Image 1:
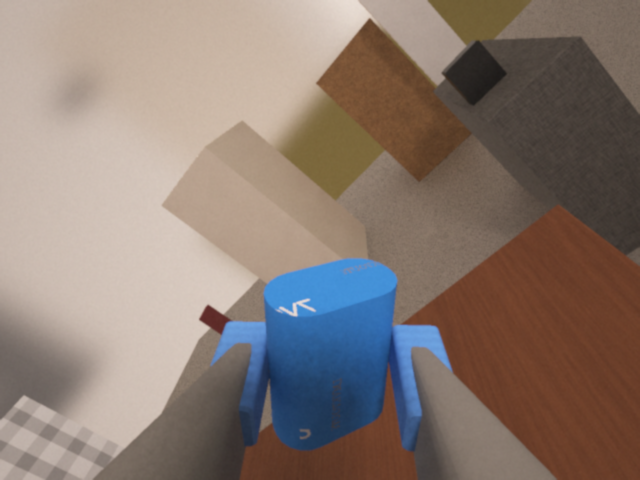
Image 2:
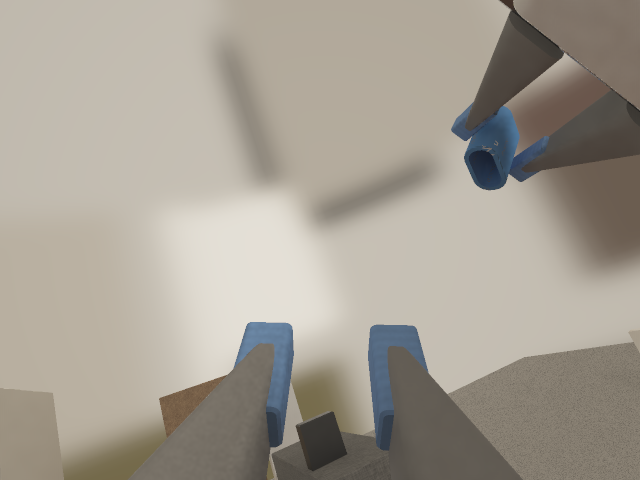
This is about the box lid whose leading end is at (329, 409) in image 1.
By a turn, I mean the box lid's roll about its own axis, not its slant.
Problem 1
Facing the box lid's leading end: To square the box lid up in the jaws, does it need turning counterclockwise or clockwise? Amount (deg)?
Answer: counterclockwise, 30°
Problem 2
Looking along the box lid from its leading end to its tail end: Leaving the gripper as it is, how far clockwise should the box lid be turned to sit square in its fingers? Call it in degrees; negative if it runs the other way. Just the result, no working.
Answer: -30
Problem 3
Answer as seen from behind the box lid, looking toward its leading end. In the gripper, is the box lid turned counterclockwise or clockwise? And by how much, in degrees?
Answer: counterclockwise, 30°
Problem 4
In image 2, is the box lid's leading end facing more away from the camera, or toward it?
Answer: toward
